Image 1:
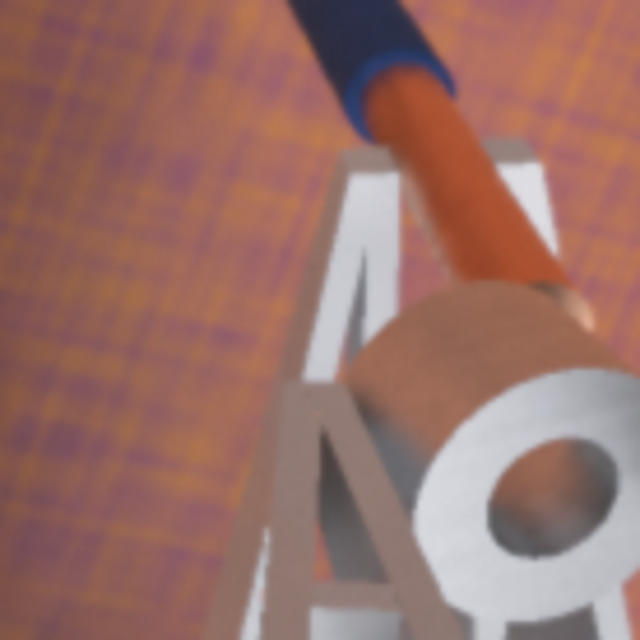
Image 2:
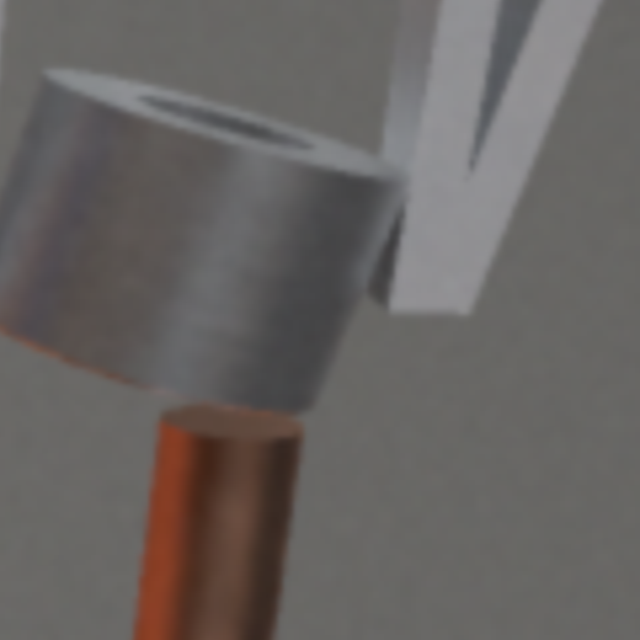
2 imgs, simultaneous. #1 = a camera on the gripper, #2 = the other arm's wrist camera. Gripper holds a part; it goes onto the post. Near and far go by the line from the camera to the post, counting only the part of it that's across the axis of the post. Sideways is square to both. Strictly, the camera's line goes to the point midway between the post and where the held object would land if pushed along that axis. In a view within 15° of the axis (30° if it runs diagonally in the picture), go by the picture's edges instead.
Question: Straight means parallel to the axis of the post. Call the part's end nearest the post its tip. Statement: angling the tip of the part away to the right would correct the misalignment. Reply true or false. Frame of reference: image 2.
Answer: true
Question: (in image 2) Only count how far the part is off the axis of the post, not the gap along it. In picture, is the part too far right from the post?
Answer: No
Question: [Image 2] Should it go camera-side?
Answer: No.
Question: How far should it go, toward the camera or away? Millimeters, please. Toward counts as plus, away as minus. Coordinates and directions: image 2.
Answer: -4.8 mm
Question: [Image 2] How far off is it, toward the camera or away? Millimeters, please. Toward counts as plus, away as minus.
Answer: +4.8 mm
